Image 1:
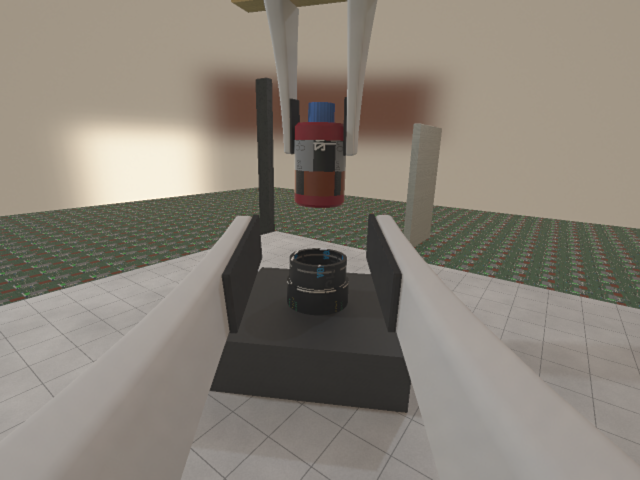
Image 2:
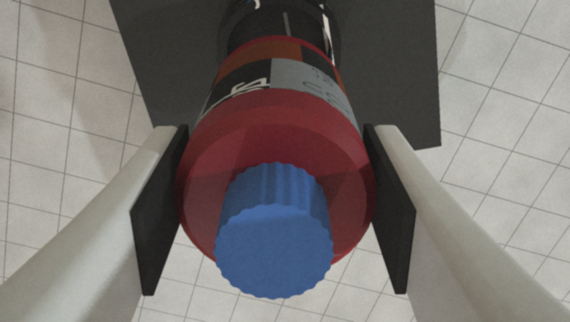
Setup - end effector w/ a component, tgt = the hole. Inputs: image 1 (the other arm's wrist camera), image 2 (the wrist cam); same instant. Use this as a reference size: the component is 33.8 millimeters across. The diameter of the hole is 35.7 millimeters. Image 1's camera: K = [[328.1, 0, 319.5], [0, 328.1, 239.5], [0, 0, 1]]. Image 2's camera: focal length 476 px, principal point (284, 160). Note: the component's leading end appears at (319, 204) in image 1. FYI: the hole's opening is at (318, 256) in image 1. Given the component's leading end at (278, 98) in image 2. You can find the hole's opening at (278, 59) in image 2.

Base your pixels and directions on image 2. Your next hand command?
It's lined up and straight, so slide it straight in.
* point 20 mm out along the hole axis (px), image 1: (318, 229)
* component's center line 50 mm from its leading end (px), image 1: (321, 127)
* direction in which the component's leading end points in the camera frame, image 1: [-0.02, 0.96, 0.27]
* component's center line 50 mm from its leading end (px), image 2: (275, 201)
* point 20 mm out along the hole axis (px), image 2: (278, 78)
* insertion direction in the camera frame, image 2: [-0.01, -0.46, 0.89]
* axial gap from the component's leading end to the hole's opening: 3.8 cm
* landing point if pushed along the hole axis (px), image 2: (278, 59)
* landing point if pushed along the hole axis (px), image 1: (318, 256)
